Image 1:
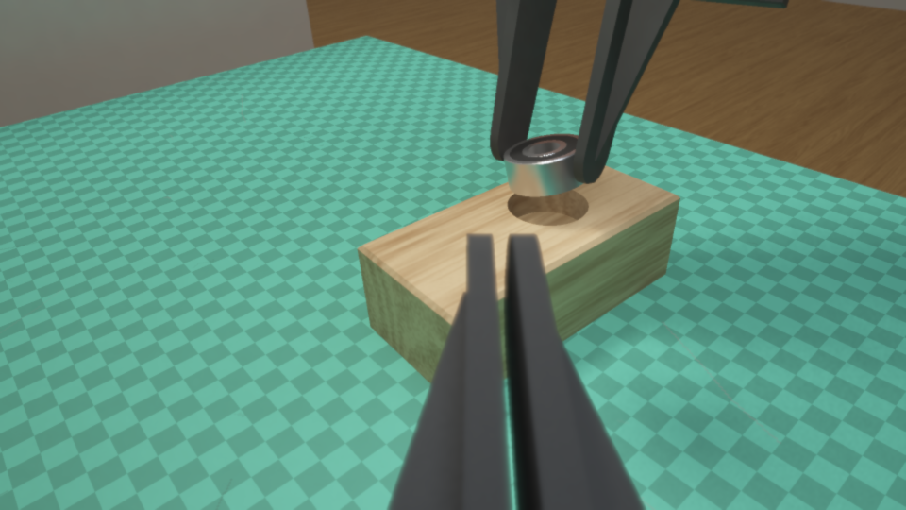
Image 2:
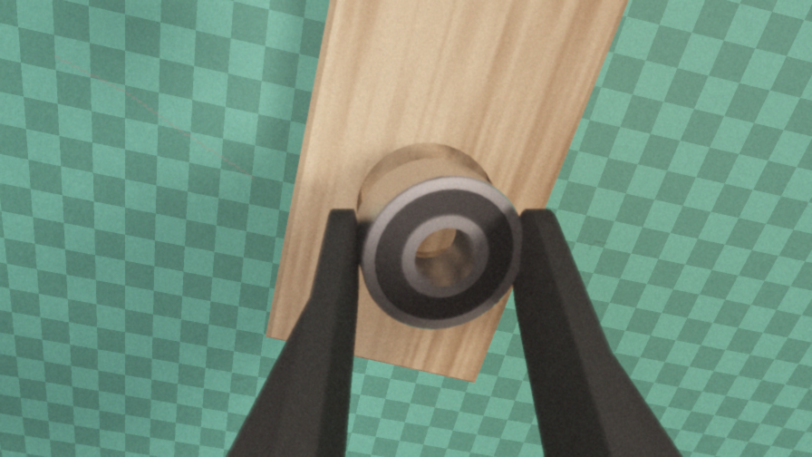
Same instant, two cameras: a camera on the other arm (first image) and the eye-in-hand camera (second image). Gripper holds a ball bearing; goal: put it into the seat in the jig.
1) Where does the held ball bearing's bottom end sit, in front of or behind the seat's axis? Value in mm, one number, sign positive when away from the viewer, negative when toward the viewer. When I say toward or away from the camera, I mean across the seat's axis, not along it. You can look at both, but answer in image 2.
0.2

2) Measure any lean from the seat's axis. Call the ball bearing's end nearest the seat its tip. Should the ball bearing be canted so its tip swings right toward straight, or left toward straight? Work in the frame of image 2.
Right
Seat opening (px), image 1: [547, 204]
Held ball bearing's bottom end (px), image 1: [549, 179]
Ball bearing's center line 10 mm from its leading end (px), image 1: [545, 153]
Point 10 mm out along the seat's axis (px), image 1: [548, 180]
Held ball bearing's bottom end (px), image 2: [428, 231]
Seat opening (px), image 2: [426, 212]
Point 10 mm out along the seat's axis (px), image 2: [428, 230]
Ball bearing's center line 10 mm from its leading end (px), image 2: [443, 253]
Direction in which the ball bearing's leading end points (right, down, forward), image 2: [-0.21, -0.37, 0.91]
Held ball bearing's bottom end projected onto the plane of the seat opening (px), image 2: [426, 213]
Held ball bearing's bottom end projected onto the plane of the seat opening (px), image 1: [547, 204]
